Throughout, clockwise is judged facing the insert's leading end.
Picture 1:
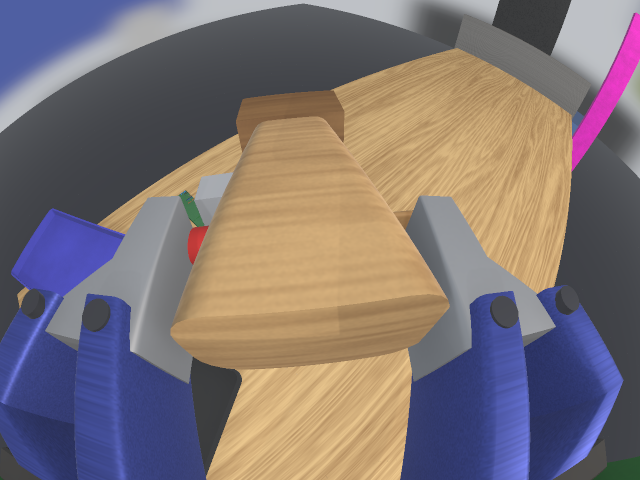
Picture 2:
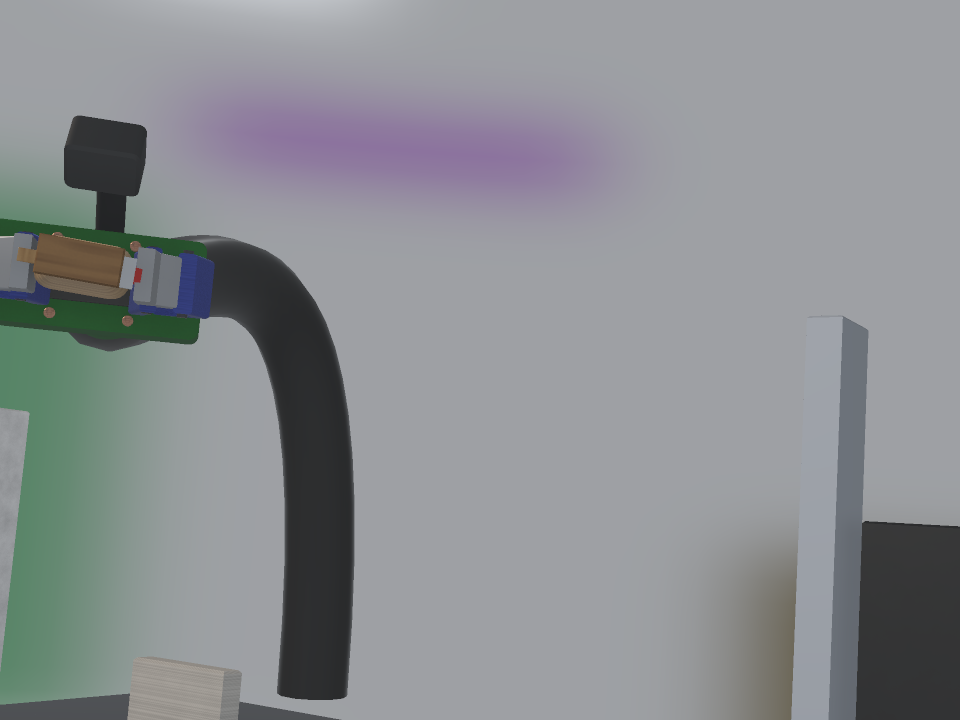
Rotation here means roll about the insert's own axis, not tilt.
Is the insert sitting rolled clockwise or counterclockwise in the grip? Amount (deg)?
clockwise, 4°
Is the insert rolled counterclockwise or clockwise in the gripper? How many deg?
clockwise, 4°
